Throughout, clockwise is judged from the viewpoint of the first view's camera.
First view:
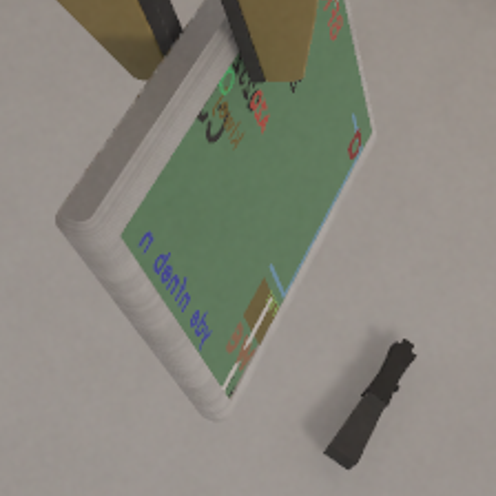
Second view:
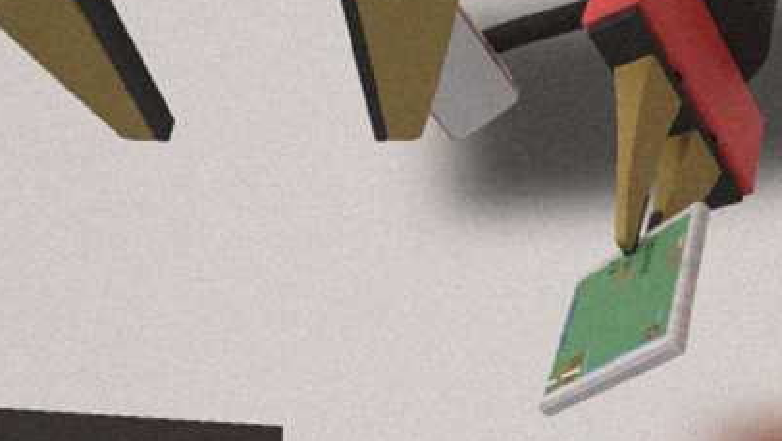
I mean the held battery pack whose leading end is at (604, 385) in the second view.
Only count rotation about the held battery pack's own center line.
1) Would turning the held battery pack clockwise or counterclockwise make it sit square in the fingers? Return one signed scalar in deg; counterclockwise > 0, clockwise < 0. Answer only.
18.9
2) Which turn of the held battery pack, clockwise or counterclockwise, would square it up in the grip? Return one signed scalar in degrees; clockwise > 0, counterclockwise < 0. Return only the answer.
-18.9
